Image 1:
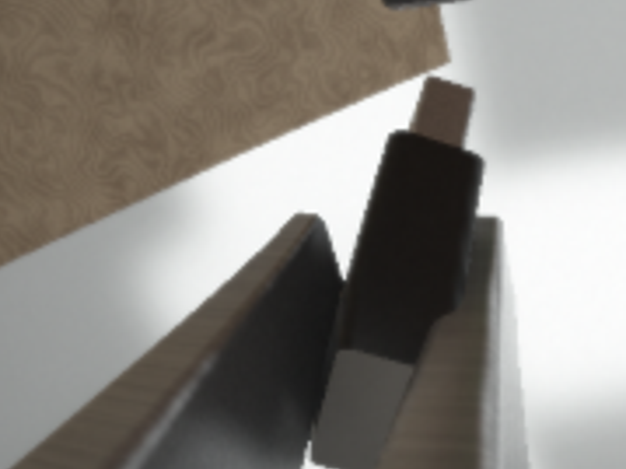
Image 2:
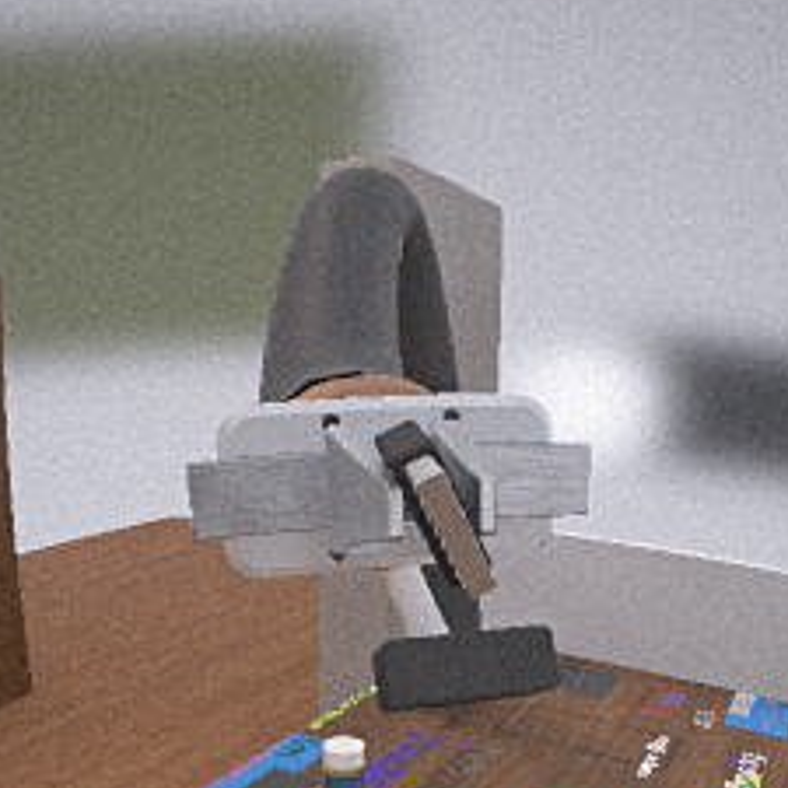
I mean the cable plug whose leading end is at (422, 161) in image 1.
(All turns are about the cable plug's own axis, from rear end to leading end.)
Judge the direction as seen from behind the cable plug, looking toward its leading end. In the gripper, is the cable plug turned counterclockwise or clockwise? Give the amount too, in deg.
Clockwise, 26°

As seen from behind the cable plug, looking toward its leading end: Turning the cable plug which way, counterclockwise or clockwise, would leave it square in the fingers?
Counterclockwise
